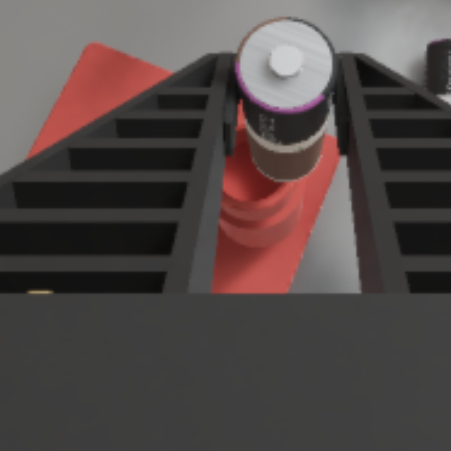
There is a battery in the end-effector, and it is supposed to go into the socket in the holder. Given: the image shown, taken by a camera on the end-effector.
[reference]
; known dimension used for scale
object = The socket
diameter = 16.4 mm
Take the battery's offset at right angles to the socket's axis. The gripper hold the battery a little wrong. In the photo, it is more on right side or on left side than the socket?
Right side
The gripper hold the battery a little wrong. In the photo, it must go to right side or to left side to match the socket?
Left side
